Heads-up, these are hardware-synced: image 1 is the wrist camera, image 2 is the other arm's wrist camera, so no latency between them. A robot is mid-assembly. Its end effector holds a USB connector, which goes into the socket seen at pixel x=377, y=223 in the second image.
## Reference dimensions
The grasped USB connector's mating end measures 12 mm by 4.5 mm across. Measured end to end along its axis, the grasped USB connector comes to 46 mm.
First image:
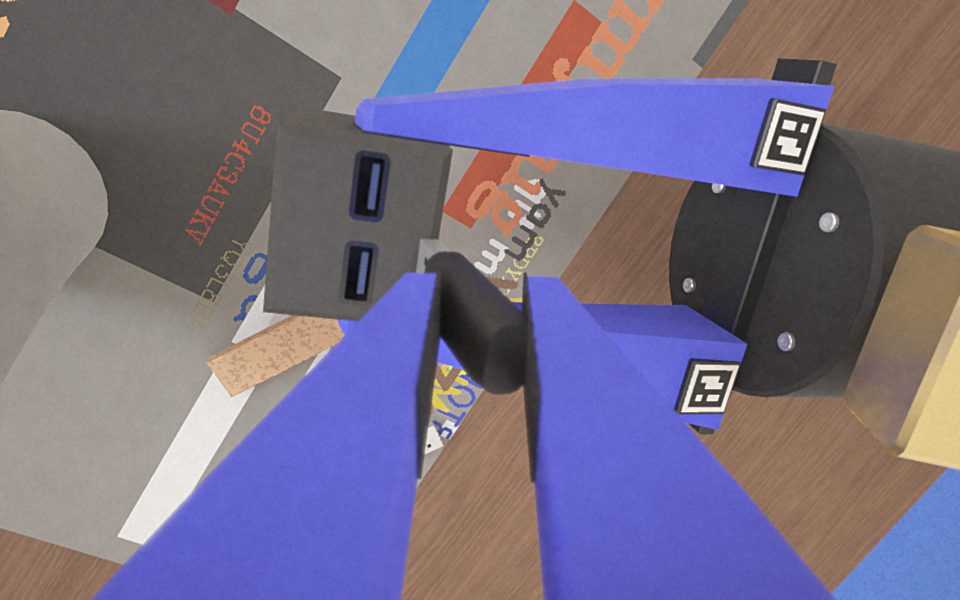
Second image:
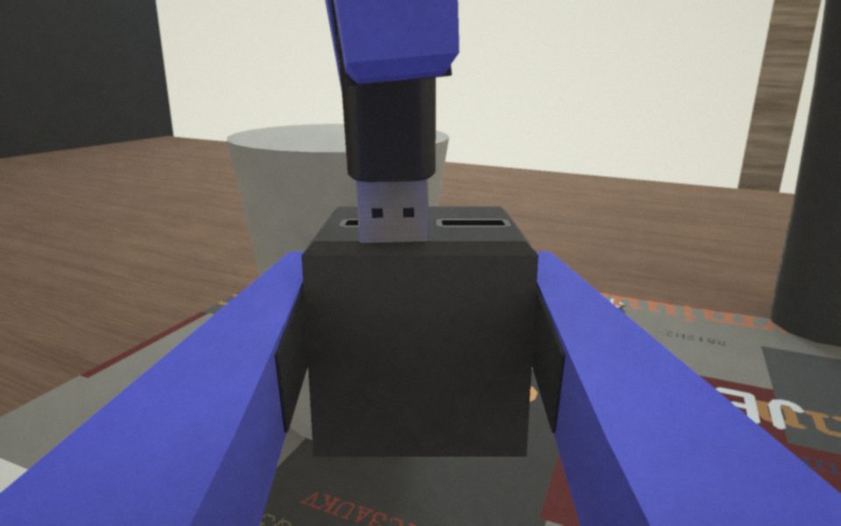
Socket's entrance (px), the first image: [358, 273]
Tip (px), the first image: [426, 264]
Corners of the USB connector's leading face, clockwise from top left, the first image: [420, 238], [439, 239], [432, 290], [413, 290]
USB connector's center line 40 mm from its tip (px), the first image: [494, 344]
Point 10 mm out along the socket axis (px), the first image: [358, 289]
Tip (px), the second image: [394, 237]
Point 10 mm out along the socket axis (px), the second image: [376, 173]
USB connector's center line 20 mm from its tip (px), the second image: [390, 125]
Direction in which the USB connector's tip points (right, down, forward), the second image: [0.01, 0.89, 0.46]
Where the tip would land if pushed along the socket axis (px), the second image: [394, 240]
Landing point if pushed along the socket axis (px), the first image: [426, 264]
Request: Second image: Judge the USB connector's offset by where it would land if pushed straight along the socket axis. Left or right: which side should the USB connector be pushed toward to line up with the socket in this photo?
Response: left
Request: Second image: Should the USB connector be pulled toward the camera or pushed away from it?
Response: pushed
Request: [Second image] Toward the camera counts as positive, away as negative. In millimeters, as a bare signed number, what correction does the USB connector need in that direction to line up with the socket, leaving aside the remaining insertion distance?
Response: -15
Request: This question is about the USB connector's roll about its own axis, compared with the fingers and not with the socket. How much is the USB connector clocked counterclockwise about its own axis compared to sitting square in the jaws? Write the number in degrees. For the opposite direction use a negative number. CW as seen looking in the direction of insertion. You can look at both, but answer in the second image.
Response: -8
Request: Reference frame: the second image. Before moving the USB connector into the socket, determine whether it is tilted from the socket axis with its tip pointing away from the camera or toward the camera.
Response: Away
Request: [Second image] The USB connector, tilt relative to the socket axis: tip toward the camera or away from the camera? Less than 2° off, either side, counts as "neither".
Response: Away
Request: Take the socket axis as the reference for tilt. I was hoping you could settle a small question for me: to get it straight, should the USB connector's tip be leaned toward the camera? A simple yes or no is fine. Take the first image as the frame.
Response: No
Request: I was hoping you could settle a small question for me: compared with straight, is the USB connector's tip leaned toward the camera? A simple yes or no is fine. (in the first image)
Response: Yes
